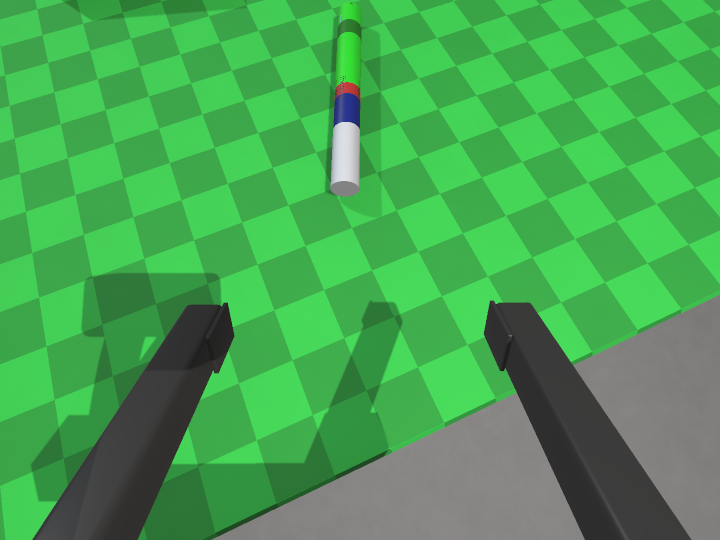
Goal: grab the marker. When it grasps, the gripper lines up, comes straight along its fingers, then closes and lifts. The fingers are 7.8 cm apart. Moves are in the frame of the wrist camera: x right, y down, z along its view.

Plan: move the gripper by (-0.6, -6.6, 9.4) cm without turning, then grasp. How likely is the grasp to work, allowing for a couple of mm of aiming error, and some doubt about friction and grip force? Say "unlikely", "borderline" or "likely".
unlikely
